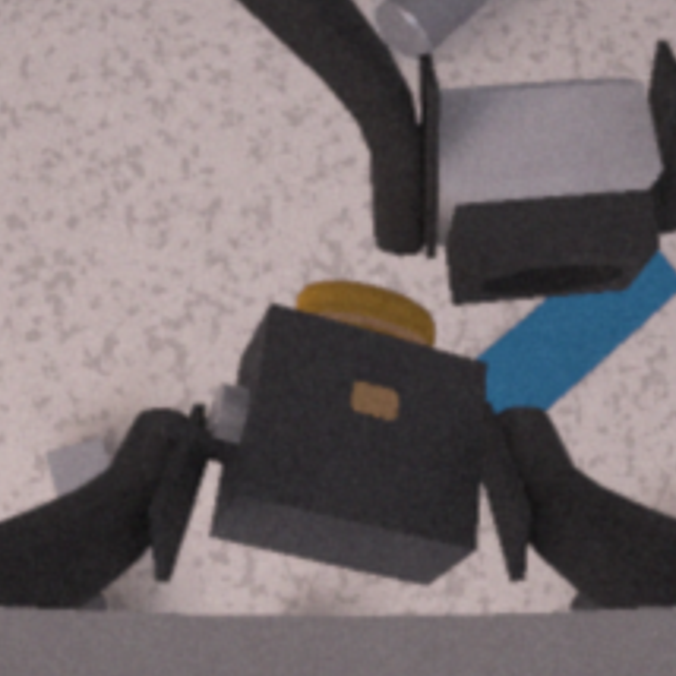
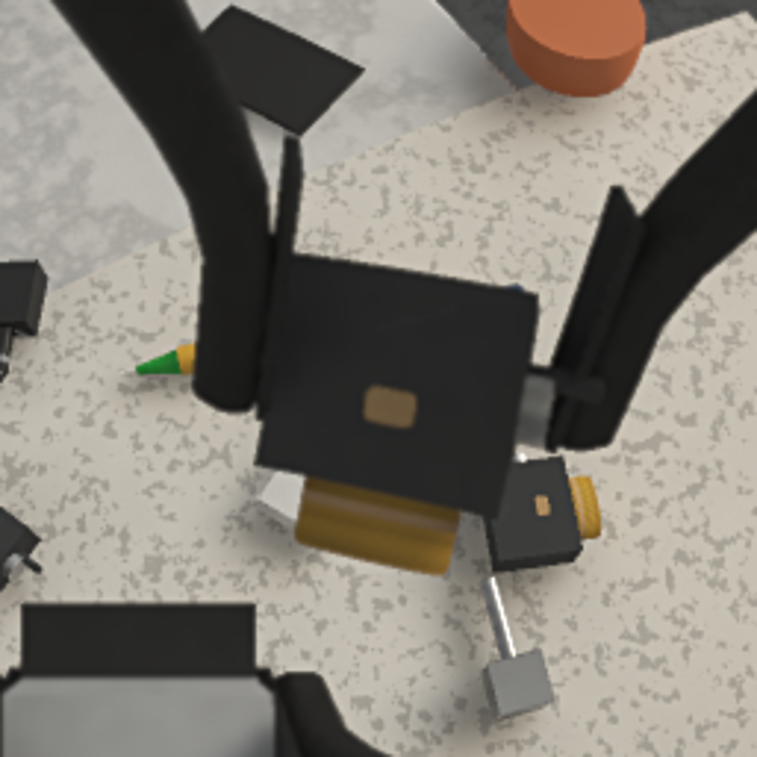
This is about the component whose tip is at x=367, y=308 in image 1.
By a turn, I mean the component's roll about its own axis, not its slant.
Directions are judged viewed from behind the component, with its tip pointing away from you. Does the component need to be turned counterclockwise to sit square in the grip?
Yes
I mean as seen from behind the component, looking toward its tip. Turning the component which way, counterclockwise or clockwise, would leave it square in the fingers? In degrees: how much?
20 degrees counterclockwise
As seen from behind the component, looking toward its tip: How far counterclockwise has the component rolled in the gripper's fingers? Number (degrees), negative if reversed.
-20
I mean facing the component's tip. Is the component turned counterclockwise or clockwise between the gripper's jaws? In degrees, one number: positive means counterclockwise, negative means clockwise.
20
